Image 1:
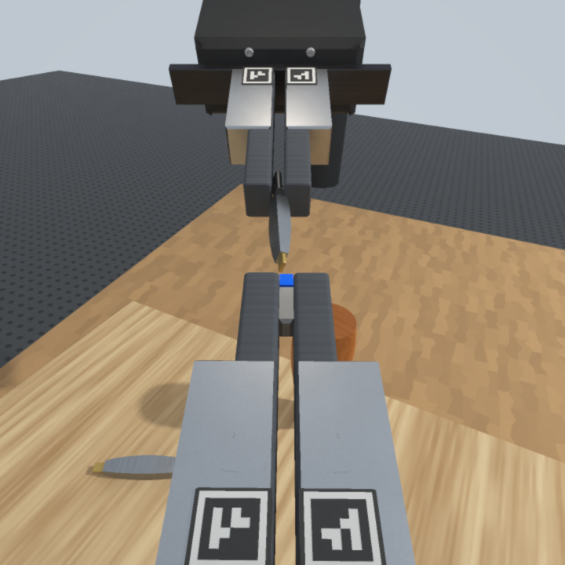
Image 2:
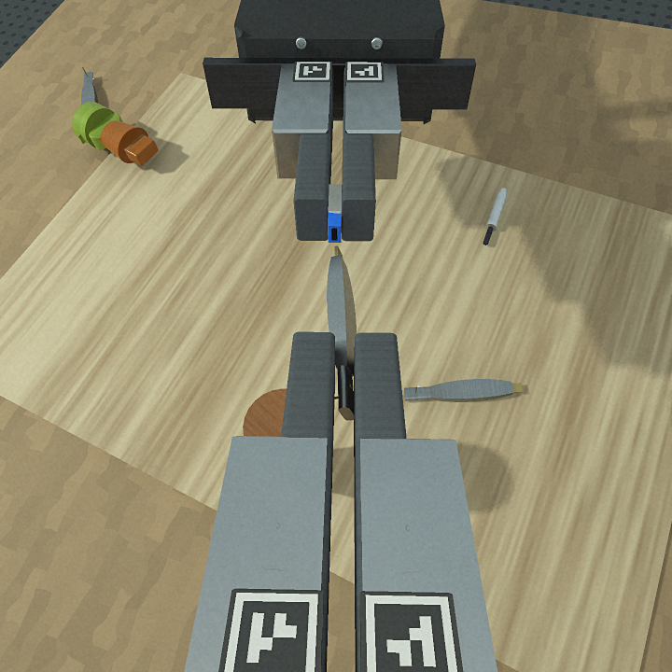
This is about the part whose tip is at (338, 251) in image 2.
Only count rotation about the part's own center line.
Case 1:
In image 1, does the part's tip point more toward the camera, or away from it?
Toward
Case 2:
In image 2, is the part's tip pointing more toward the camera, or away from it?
Away
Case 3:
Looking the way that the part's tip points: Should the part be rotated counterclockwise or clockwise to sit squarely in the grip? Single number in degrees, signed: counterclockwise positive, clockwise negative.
-20
